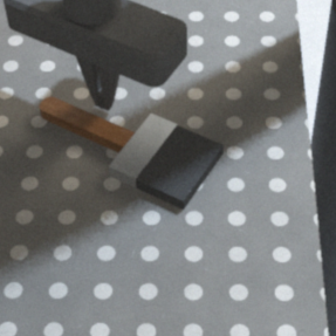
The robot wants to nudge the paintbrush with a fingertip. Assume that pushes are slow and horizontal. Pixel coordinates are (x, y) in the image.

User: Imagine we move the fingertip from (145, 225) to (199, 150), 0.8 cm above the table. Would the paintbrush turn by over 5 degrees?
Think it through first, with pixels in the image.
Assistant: In the image, it goes mostly up.
The center of mass is at (140, 148).
The push's line passes right of the center of mass.
Pushing up, right of the center of mass, turns it counterclockwise.
Answer: Yes.
